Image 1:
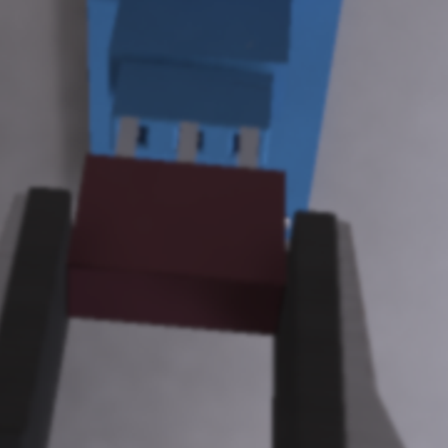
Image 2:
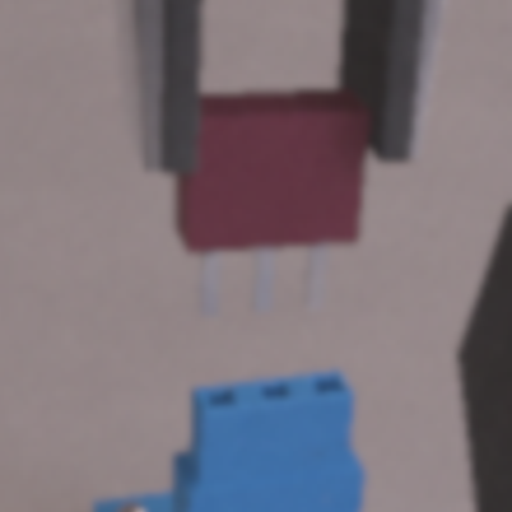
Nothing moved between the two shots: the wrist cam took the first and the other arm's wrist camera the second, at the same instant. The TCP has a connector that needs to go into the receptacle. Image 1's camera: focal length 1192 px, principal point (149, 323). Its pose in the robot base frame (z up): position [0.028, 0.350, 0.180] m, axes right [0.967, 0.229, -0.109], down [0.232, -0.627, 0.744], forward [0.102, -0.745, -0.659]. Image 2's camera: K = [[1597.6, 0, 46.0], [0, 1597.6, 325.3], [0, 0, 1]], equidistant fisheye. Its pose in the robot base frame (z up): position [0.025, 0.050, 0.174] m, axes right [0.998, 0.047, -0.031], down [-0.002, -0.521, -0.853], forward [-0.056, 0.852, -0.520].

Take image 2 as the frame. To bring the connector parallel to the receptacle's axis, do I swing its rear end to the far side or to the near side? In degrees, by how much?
Near side, 2 degrees
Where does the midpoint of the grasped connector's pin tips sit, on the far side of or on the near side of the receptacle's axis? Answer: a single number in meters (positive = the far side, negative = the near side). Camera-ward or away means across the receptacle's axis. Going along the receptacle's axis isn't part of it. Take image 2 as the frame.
0.0086
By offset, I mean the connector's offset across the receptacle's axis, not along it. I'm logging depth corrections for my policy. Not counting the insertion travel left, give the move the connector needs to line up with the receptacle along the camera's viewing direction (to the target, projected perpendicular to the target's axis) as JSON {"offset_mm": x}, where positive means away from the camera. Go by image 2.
{"offset_mm": -8.6}
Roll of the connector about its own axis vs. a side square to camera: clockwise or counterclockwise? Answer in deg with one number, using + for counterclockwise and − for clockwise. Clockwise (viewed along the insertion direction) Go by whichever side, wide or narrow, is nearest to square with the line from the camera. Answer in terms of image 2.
17
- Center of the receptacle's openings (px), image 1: (188, 140)
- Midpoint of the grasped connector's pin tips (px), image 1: (189, 129)
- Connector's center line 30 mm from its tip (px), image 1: (174, 288)
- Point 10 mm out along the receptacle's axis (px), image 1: (182, 187)
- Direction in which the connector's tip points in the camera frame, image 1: [0.08, -0.73, 0.68]
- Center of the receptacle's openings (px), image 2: (273, 390)
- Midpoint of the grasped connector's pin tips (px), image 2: (261, 308)
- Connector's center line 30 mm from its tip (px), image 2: (273, 117)
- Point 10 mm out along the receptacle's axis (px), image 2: (276, 330)
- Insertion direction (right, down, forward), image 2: [0.03, 0.85, 0.52]
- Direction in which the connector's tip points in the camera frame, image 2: [0.01, 0.87, 0.49]
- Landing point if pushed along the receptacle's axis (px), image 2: (258, 357)
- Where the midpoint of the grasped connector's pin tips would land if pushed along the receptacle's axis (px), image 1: (194, 91)
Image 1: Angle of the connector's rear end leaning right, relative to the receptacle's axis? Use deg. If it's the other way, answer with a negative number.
2
